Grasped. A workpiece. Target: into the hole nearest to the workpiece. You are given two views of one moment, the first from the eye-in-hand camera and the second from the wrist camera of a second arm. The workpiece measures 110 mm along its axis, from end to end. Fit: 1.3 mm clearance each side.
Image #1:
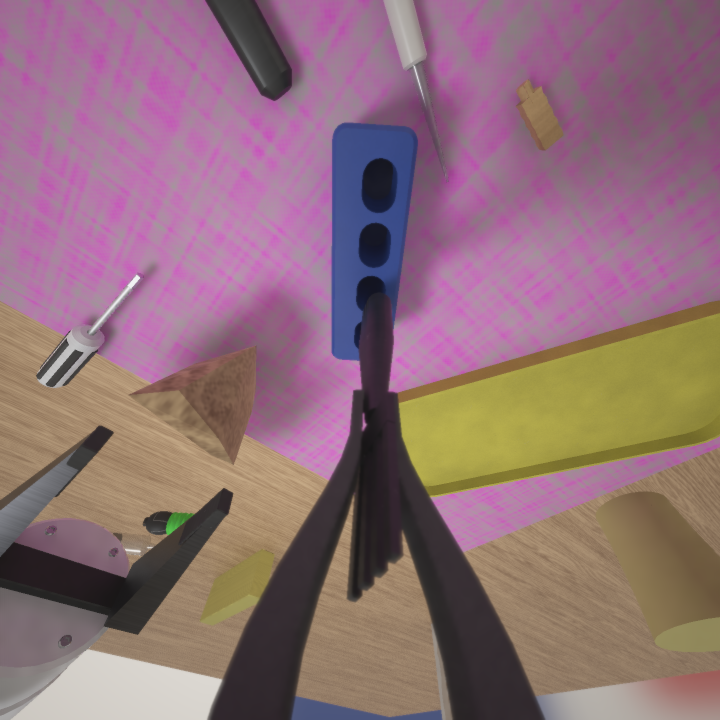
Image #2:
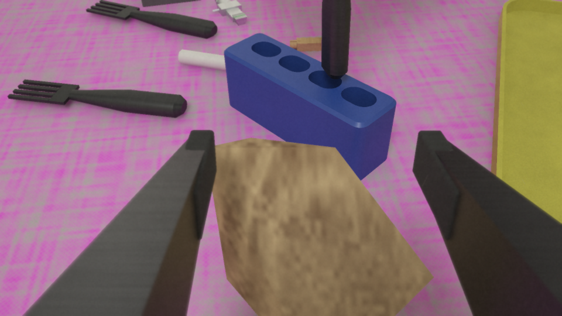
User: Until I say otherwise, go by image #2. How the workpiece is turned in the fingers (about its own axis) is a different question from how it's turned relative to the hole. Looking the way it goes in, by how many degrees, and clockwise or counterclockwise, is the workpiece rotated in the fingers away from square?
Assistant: It's rotated 19° clockwise away from square.

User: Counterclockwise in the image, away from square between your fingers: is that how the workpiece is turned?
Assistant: No

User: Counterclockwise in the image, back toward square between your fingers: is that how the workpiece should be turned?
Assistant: Yes

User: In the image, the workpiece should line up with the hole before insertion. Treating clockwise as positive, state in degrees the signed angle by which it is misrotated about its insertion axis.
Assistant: +19°

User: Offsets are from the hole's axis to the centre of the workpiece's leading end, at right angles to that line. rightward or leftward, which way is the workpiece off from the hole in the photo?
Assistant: rightward

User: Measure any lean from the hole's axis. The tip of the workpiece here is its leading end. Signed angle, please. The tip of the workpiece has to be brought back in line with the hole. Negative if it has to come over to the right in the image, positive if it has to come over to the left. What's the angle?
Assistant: 2°

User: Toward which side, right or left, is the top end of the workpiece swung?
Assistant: left

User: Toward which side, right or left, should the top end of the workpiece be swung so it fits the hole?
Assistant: right
